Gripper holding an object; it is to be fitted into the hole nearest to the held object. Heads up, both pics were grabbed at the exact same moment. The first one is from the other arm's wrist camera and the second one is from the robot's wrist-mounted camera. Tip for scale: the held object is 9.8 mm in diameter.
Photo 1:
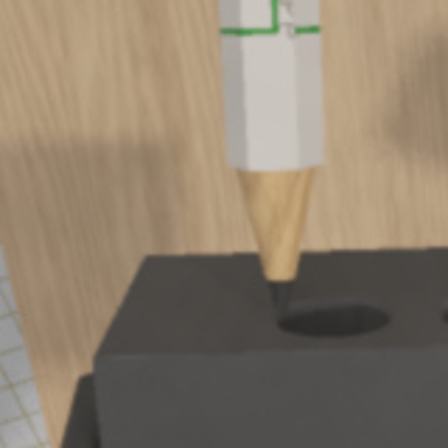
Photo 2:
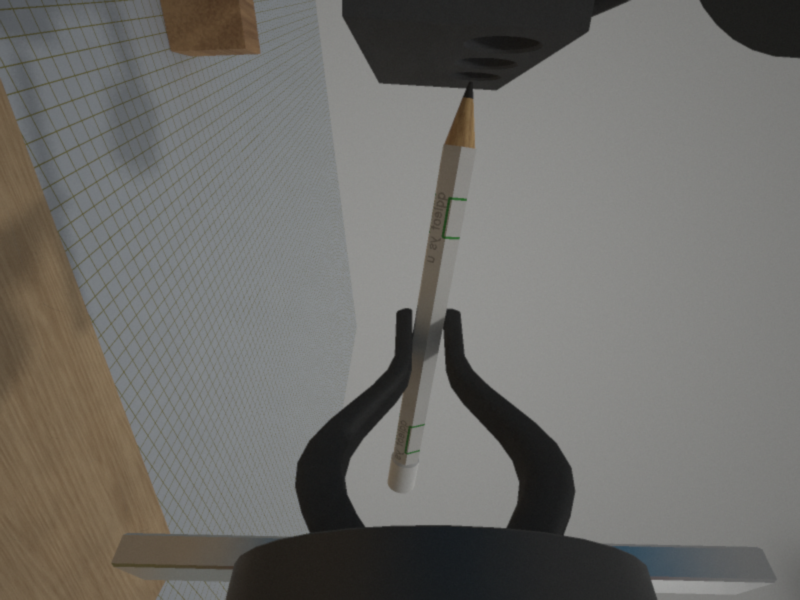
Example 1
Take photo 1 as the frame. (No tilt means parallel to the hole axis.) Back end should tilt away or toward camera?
toward
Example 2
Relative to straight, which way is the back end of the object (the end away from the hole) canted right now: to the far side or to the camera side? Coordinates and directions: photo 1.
Far side
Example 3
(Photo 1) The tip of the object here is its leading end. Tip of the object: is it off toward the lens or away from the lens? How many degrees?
Toward the lens, 5°
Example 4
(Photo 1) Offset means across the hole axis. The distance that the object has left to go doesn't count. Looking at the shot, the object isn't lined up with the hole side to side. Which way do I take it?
Right
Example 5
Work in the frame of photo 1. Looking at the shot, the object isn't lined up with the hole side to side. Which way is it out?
Left
